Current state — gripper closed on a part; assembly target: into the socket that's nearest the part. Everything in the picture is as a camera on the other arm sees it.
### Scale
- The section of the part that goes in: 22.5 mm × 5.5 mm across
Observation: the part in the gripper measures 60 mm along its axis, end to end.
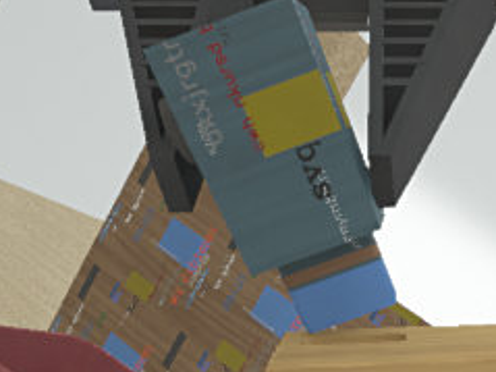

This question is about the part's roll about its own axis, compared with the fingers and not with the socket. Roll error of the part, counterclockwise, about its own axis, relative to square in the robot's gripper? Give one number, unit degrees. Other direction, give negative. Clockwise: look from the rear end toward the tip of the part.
0
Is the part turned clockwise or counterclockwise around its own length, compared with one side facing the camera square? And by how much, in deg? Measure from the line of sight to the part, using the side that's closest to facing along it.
10° clockwise
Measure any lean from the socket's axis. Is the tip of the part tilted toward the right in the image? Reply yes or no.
yes
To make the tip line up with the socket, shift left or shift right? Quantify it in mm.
0.3 mm left
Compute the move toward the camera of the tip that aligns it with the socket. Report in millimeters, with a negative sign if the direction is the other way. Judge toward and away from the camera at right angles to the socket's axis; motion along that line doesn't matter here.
4.3
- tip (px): (353, 316)
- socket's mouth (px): (354, 339)
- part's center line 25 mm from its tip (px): (307, 208)
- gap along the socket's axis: 4.2 mm
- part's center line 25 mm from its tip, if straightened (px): (342, 201)
